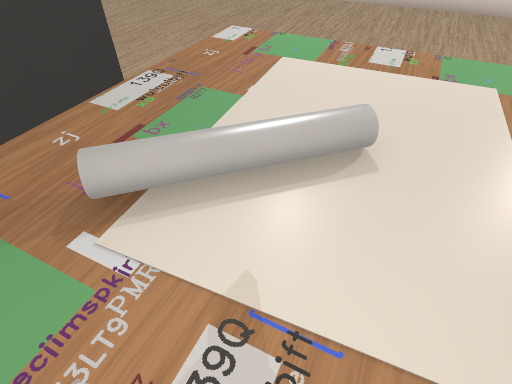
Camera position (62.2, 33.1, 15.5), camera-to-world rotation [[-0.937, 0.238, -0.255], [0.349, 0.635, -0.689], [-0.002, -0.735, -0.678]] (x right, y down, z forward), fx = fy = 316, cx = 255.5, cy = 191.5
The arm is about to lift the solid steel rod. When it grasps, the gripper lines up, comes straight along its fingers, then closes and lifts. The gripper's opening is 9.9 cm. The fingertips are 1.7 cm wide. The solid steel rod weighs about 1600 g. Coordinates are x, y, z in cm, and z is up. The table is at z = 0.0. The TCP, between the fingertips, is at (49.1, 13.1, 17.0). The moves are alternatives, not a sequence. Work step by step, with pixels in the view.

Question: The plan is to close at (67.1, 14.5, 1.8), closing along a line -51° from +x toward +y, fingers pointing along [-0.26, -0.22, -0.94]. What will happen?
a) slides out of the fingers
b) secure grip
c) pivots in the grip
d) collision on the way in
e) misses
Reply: Open fingertips: (43, 160) and (144, 210)
Their height above the table: 1.8 cm
Way in: clear.
The fingers overlap it by 1.4 cm from their tips.
They meet a corner or a slope.
That's too steep for friction to hold.
Answer: a

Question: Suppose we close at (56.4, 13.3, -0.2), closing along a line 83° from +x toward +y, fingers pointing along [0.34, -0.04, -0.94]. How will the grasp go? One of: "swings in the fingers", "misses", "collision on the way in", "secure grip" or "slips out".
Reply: Open fingertips: (228, 131) and (252, 204)
Their height above the table: -0.2 cm
Way in: a finger hits the table at (238, 128).
Answer: collision on the way in
